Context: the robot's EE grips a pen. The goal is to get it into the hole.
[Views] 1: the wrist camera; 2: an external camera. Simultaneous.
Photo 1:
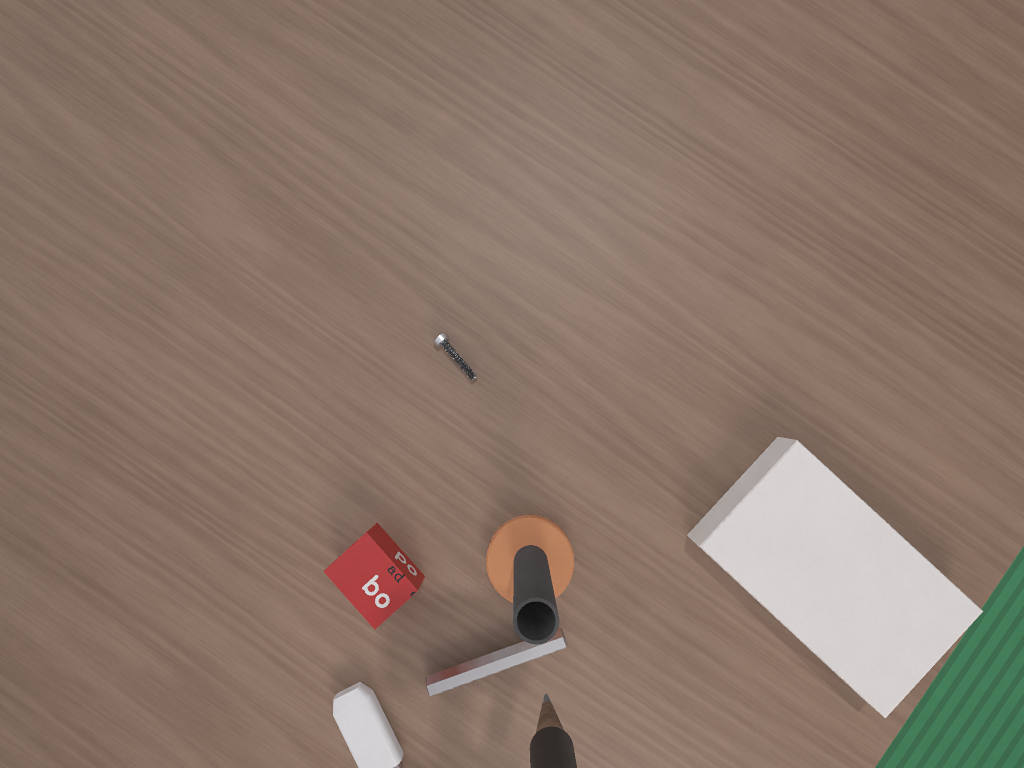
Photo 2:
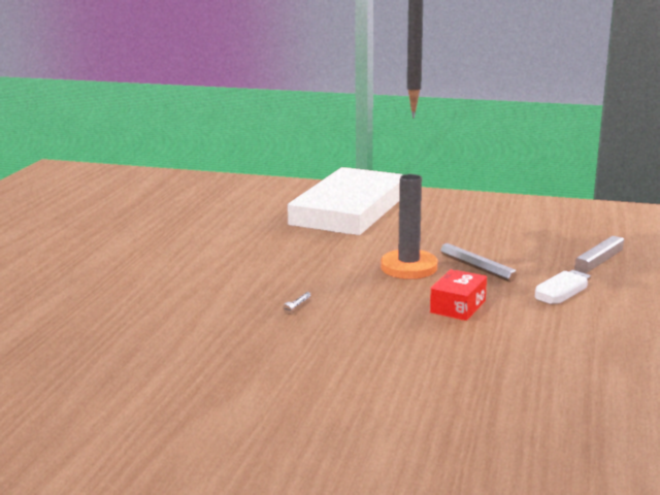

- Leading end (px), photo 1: (546, 695)
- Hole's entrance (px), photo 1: (536, 621)
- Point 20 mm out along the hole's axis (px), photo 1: (538, 650)
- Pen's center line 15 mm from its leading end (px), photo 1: (550, 733)
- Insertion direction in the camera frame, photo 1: [0.01, 0.02, 1.00]
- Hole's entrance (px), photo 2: (410, 177)
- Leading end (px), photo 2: (413, 118)
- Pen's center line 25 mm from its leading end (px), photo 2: (414, 81)
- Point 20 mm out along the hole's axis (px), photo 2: (411, 149)
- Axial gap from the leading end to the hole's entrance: 0.0410 m
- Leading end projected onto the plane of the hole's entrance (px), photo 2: (412, 176)
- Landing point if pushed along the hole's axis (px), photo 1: (538, 625)
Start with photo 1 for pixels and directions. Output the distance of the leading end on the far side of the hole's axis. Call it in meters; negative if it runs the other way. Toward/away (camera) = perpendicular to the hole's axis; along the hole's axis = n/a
0.0015
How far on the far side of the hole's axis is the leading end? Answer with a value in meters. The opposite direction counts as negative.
0.0015
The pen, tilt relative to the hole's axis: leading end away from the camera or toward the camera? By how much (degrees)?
0 deg
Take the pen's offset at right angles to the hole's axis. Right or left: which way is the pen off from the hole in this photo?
It's off to the right.
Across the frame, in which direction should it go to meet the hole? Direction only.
left
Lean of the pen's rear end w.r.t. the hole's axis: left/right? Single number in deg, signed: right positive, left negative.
0
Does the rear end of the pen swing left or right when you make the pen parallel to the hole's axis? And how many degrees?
0 deg
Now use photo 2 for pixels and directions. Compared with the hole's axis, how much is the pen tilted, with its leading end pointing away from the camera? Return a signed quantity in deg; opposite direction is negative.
0
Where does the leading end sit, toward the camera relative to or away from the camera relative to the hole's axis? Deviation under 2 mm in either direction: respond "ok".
ok
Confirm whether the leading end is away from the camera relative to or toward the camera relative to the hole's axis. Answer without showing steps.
Away
